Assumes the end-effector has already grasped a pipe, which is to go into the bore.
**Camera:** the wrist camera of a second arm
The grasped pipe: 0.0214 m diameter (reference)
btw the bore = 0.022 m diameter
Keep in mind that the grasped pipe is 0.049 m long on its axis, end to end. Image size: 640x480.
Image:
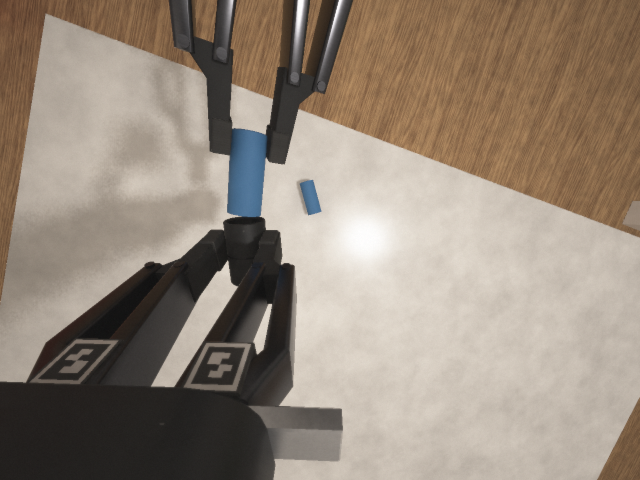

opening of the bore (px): (244, 220)
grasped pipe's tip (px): (244, 213)
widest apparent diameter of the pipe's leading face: 34 px
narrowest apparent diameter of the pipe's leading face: 6 px
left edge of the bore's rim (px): (227, 221)
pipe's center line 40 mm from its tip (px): (248, 148)
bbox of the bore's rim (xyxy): [227, 216, 260, 223]
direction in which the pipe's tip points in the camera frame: [-0.15, 0.95, 0.27]
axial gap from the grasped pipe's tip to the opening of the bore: 5.2 mm
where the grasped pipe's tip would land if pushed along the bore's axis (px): (245, 221)
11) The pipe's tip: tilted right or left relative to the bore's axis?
left
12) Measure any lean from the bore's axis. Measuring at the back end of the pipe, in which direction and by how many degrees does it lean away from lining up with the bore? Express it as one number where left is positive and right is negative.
-9°
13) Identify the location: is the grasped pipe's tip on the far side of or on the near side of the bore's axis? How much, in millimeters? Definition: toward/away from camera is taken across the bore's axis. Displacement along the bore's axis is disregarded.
Unclear from this view: somewhere between 11.0 mm to the near side and 3.0 mm to the far side. I'd look again from closer, or from another side.
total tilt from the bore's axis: 9°
